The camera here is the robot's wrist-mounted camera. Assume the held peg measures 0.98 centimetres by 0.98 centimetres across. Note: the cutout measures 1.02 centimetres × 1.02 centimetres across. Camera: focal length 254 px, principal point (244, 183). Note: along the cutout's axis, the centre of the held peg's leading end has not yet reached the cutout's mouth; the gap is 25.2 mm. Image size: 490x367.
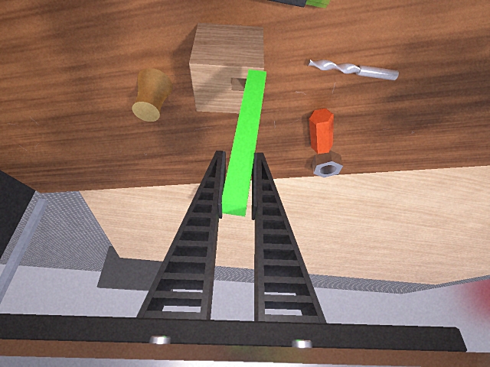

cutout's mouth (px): (238, 85)
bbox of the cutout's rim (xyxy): [231, 78, 246, 91]
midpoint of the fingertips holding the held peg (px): (239, 160)
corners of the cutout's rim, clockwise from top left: (231, 78), (246, 79), (245, 91), (231, 90)
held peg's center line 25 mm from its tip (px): (251, 109)
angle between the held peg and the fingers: 7°
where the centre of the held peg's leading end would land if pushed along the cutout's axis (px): (256, 51)
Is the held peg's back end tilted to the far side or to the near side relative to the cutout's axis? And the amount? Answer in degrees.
far side, 1°
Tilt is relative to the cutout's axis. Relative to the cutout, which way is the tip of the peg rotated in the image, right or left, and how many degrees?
Right, 6 degrees
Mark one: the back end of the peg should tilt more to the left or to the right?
right
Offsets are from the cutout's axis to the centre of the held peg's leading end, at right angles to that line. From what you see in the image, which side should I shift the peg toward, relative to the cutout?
The left
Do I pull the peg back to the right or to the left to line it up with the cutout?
left
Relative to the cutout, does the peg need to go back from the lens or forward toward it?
Back from the lens, 24.5 mm.
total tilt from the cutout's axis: 6°
